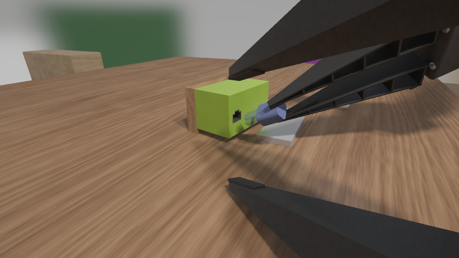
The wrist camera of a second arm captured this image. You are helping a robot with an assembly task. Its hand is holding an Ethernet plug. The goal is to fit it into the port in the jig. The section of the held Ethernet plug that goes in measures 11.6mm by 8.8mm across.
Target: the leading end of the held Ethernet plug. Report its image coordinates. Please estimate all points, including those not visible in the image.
[248, 119]

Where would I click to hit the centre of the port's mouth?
[236, 117]

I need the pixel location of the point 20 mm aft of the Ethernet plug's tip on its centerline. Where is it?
[266, 114]

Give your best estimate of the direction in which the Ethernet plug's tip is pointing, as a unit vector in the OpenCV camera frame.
[-0.69, 0.21, 0.69]

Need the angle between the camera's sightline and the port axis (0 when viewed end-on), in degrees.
57

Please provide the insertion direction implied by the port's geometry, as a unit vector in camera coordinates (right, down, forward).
[-0.80, -0.23, 0.56]

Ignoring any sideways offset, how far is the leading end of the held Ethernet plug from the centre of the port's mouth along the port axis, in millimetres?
12.5 mm

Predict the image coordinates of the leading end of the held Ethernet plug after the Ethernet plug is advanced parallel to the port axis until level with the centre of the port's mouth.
[236, 117]

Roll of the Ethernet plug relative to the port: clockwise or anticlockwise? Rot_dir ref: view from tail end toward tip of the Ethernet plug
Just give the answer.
anticlockwise

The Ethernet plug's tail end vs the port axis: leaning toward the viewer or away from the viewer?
toward

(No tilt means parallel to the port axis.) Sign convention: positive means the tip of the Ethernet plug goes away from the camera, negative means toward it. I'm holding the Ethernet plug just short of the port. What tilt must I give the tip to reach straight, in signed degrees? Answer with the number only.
-13

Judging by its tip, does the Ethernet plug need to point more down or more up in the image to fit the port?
up

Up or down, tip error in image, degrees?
Down 24°
